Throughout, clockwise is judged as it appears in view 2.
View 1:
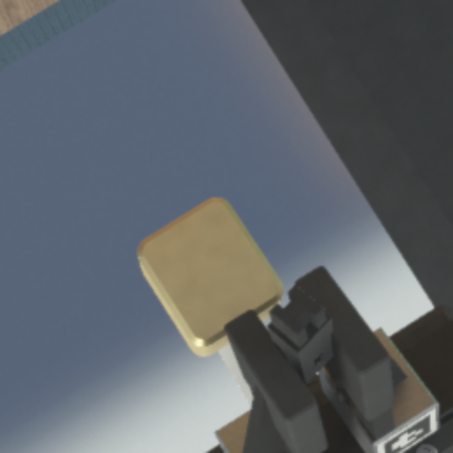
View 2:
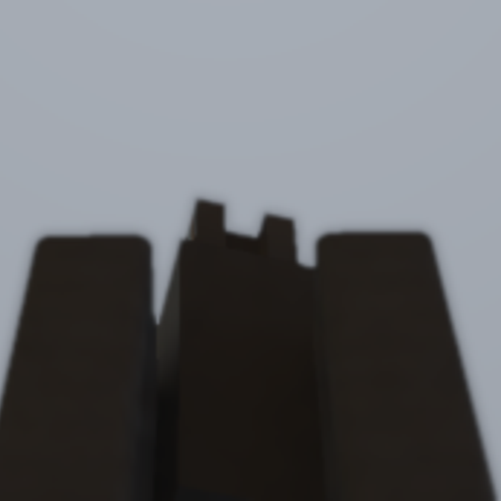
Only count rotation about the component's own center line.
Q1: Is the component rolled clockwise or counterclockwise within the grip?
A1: clockwise
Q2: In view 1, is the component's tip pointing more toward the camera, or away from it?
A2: toward
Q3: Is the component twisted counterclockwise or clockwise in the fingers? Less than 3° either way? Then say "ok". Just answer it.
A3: clockwise
